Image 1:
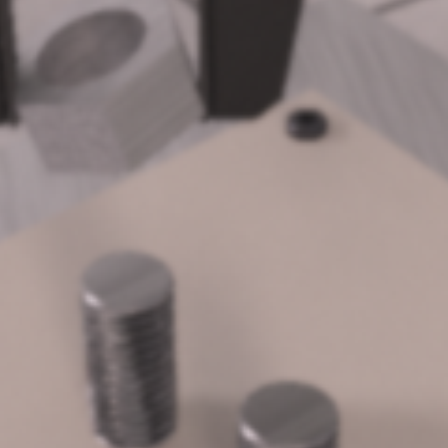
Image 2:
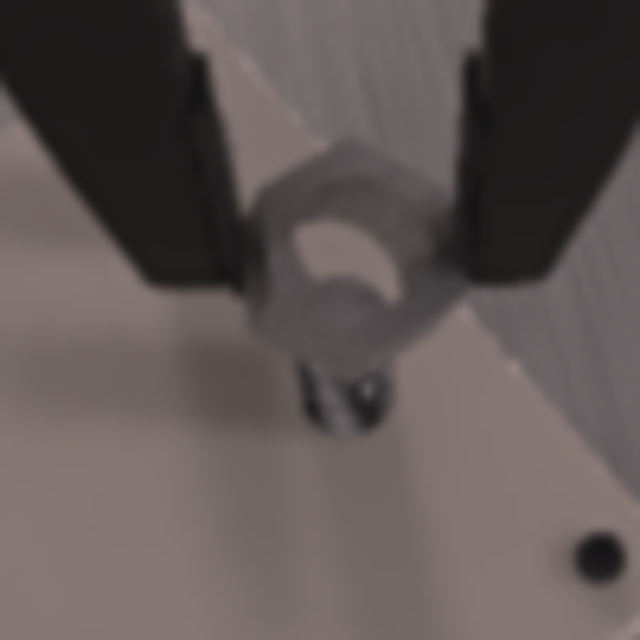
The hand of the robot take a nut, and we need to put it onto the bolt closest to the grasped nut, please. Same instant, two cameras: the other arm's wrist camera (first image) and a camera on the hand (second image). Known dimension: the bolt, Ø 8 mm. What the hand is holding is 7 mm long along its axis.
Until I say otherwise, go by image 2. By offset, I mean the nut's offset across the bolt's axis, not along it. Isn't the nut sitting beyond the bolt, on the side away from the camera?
No

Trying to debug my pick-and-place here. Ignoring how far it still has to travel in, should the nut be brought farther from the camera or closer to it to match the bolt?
Farther

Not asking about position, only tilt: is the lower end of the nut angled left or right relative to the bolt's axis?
Left

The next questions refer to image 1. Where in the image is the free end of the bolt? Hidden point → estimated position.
(126, 278)

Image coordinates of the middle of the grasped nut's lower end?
(121, 119)

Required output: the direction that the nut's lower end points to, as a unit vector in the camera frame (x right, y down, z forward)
[0.34, 0.58, 0.74]

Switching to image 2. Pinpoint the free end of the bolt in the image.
(341, 321)

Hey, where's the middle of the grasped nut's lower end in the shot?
(334, 282)

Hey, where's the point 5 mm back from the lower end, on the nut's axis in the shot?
(356, 251)

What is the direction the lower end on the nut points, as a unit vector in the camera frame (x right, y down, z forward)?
[-0.30, 0.31, 0.90]

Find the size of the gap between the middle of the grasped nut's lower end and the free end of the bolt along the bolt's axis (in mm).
14 mm

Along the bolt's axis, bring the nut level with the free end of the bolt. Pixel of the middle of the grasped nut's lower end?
(340, 354)

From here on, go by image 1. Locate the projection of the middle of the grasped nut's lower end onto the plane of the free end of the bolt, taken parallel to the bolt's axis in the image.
(128, 258)
